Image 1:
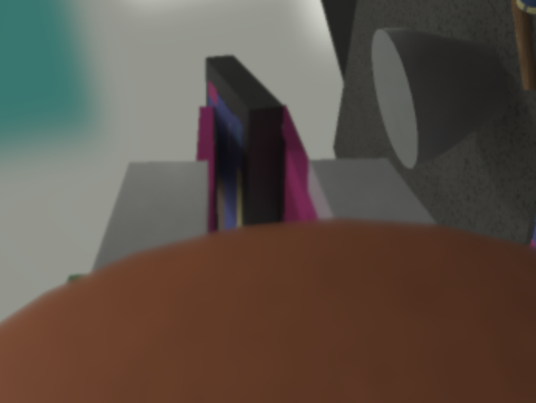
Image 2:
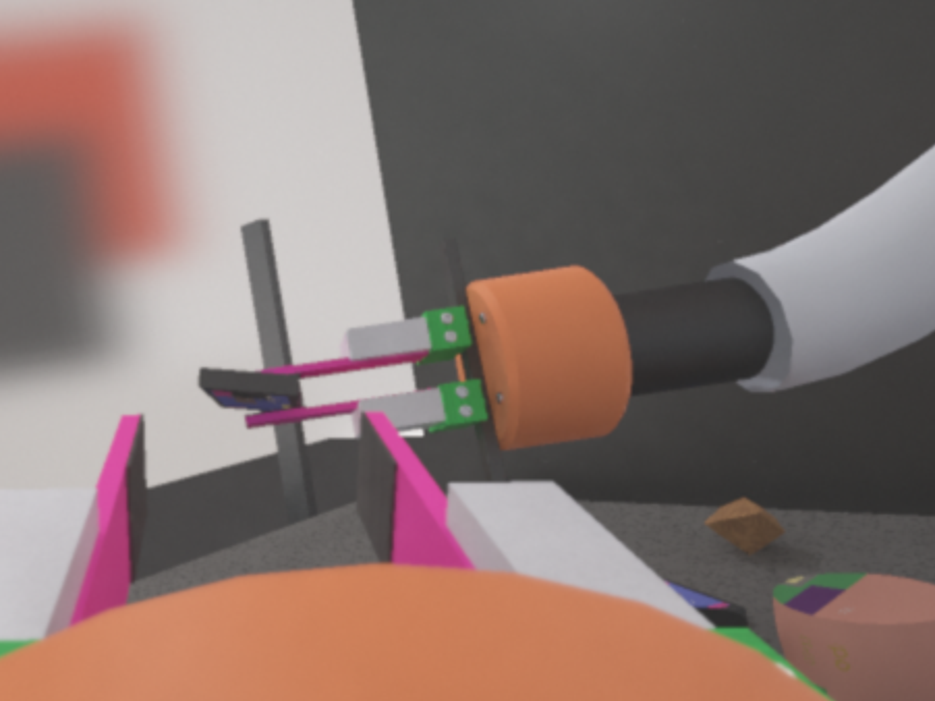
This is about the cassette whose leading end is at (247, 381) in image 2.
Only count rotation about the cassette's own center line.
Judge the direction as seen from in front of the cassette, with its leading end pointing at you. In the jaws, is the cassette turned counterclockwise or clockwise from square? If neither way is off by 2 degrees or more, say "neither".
Clockwise
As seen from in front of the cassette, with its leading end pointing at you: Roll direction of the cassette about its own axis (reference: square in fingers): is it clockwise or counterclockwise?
Clockwise
